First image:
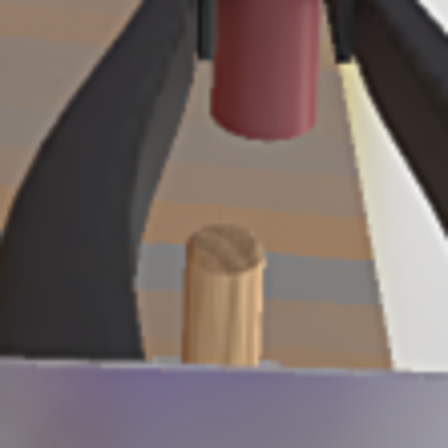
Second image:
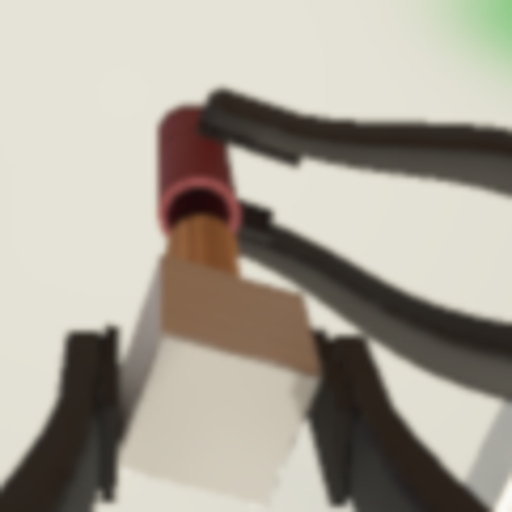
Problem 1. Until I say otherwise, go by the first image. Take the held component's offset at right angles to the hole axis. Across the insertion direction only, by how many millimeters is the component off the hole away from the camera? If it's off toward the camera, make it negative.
+1.8 mm
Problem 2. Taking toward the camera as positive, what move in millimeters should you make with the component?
1.8 mm
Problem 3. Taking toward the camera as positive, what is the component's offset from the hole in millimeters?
-1.8 mm
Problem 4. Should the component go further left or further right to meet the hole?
right
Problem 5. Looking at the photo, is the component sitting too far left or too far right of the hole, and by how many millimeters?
Too far left, 4.8 mm
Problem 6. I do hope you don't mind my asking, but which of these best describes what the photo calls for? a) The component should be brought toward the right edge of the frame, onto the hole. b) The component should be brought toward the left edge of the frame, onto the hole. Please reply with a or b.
a
